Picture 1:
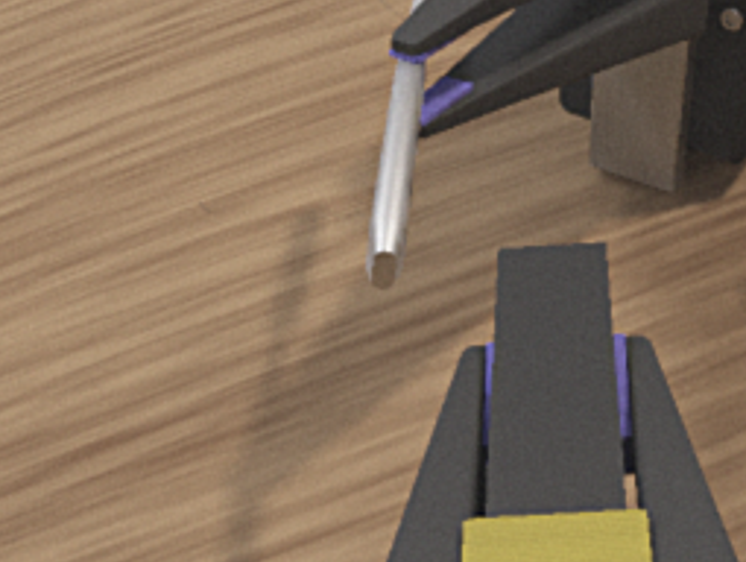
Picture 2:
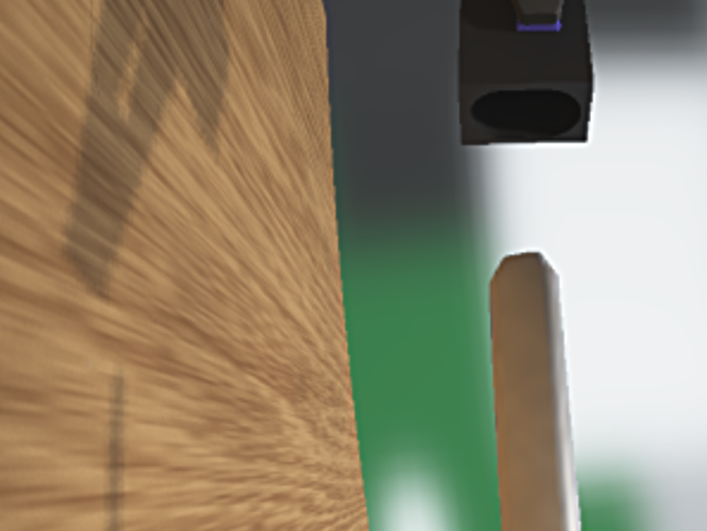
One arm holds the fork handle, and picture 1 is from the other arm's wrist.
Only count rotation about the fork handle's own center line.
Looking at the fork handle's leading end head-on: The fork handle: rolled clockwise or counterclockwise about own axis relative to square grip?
clockwise
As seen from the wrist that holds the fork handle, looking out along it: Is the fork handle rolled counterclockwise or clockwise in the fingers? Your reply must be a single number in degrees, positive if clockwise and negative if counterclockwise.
-10
